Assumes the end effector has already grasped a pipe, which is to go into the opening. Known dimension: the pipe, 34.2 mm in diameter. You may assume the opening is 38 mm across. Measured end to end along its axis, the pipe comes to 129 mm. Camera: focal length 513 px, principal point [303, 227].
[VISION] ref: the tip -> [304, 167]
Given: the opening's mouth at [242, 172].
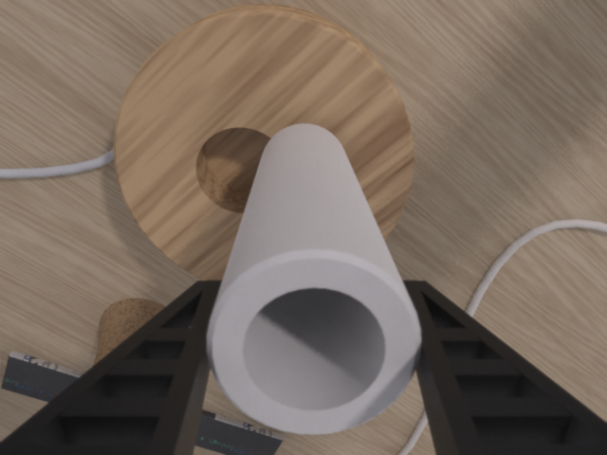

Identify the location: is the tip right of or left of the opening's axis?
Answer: Right

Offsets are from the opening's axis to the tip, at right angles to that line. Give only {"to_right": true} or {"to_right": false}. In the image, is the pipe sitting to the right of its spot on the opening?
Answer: {"to_right": true}

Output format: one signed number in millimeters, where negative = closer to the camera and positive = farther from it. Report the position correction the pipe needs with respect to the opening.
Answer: 9.1

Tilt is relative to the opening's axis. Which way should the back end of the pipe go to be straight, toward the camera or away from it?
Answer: Away from the camera, by 9°.

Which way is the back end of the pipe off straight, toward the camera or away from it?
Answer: Toward the camera, by 9°.

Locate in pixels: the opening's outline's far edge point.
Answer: [237, 212]

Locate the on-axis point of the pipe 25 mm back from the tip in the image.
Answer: [304, 183]

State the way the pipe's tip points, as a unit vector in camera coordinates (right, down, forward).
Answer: [-0.01, -0.34, 0.94]

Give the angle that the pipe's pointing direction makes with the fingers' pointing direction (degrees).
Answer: 9

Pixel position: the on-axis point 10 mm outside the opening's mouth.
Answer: [239, 181]

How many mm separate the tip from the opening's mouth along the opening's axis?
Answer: 7.4 mm

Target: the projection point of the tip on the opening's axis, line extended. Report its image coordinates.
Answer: [240, 179]

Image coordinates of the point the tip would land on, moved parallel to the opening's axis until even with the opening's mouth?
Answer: [304, 160]
